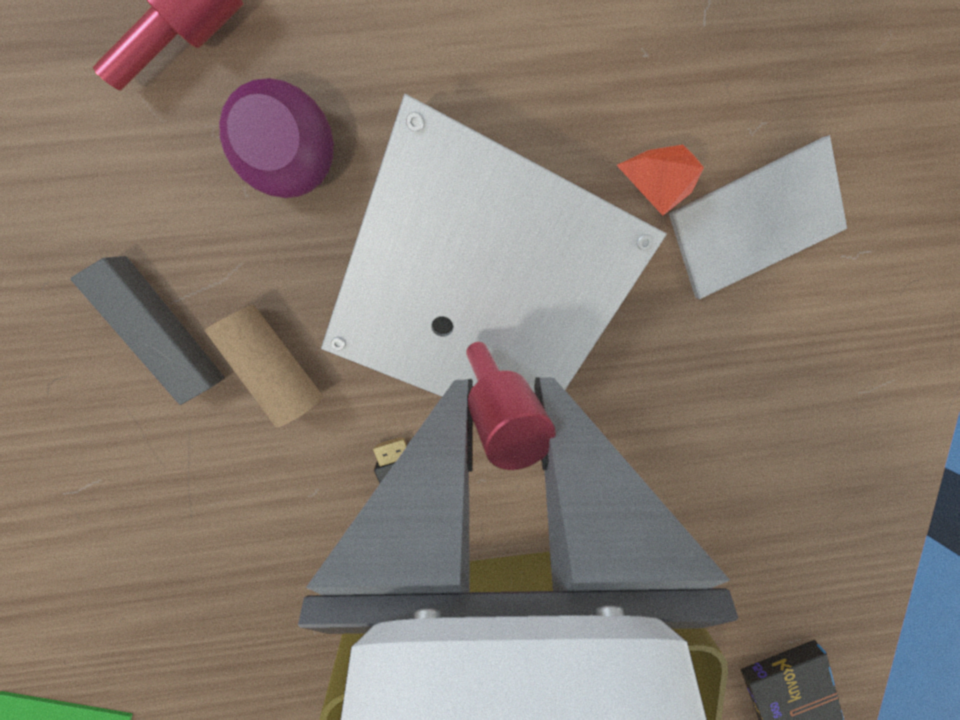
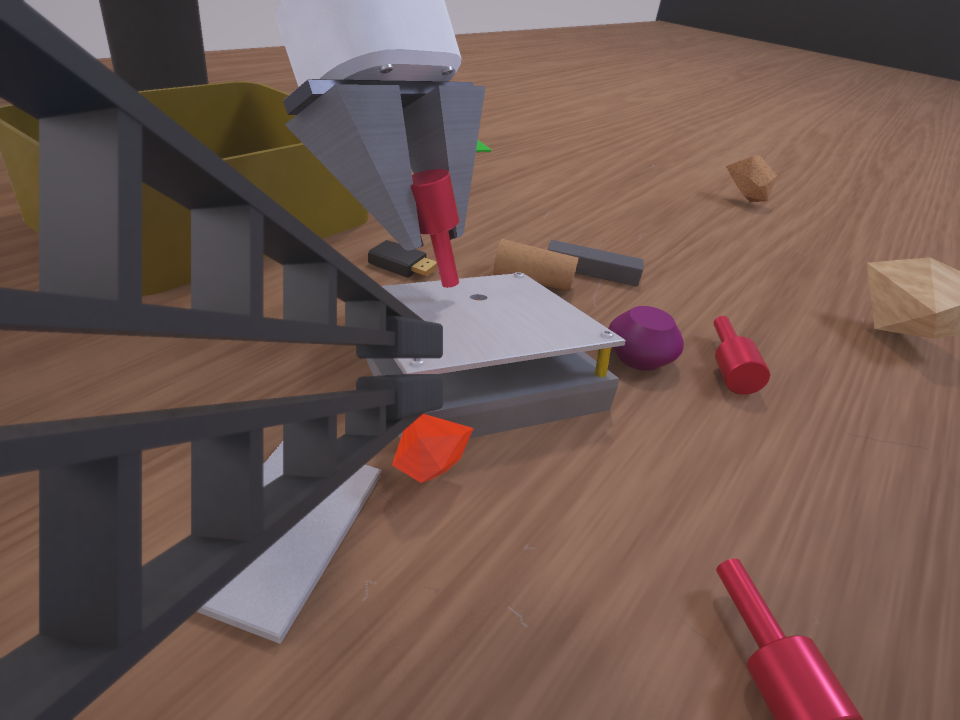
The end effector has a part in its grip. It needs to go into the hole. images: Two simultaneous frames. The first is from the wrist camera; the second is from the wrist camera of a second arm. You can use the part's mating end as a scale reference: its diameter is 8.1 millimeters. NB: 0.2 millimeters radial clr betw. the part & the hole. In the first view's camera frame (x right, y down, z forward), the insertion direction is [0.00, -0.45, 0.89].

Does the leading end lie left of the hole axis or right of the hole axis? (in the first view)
right
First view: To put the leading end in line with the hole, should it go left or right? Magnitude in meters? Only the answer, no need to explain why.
left, 0.0136 m
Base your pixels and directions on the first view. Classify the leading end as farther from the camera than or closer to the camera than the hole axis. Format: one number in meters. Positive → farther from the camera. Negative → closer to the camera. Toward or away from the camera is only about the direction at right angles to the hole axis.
0.0043
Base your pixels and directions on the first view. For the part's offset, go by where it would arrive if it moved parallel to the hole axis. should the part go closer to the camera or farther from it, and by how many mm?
closer to the camera, 4.3 mm
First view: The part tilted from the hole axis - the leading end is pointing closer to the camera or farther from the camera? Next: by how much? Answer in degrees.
closer, 2°
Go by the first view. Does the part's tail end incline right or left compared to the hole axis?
right
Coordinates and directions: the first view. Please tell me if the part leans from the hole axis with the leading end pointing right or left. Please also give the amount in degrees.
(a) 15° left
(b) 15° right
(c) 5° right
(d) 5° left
a
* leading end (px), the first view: (476, 351)
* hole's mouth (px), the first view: (442, 326)
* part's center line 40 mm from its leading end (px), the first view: (510, 421)
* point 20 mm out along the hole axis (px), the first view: (436, 350)
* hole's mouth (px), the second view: (478, 297)
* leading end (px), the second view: (450, 283)
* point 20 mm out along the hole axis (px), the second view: (480, 256)
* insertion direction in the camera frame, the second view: [-0.04, 0.90, 0.44]
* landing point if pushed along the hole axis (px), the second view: (450, 300)
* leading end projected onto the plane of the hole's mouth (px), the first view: (477, 342)
